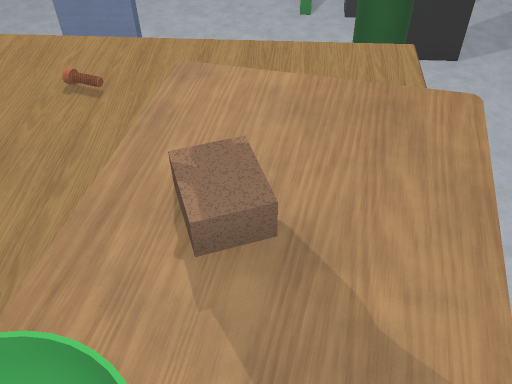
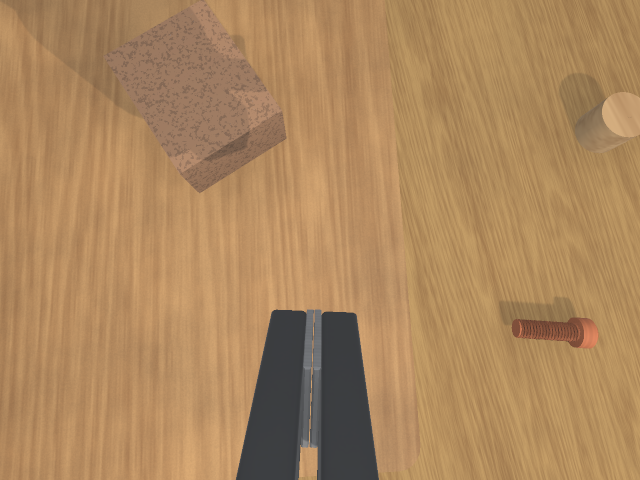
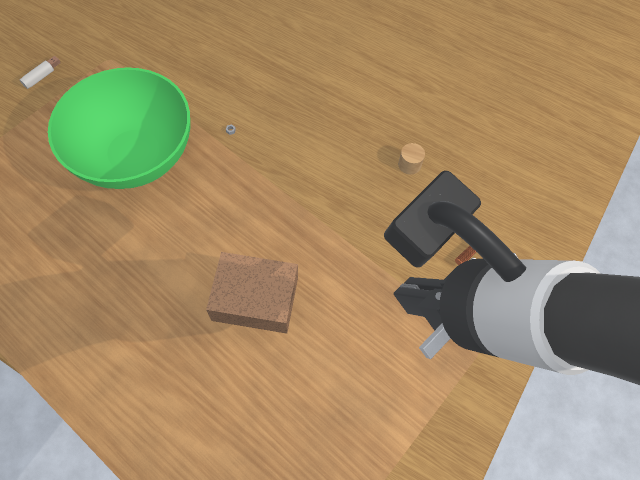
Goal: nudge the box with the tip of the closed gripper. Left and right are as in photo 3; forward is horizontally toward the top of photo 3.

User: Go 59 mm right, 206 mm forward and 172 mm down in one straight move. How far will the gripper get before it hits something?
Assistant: About 182 mm
